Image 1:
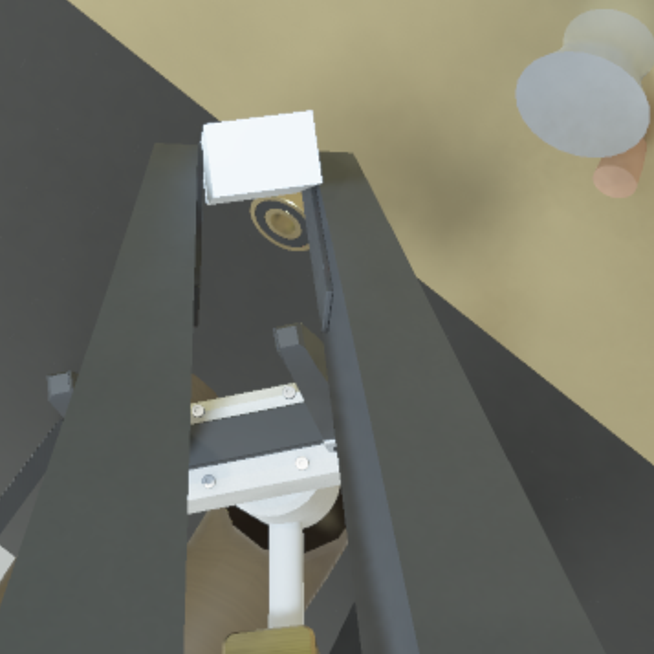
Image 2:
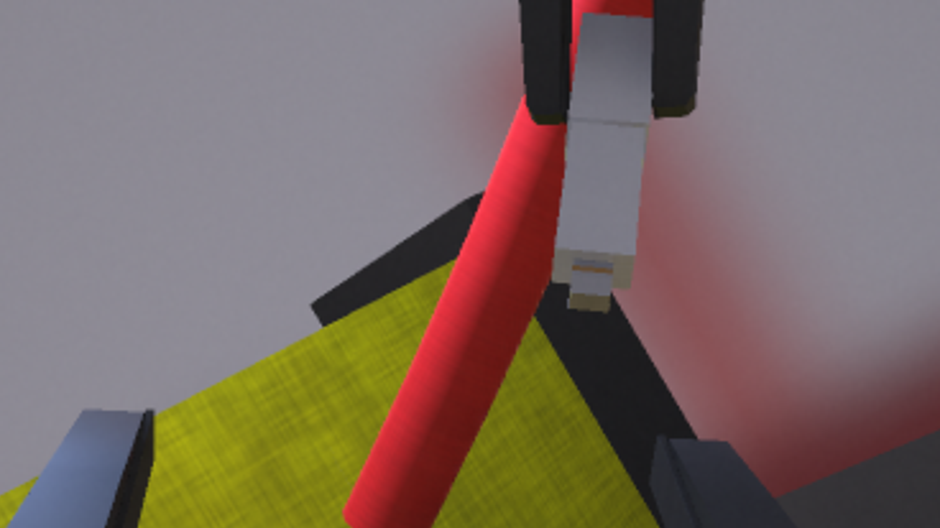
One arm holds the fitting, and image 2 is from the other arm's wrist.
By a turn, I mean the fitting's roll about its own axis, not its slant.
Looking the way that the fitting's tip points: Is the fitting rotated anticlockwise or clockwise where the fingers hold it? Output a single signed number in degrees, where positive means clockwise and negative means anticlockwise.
-10
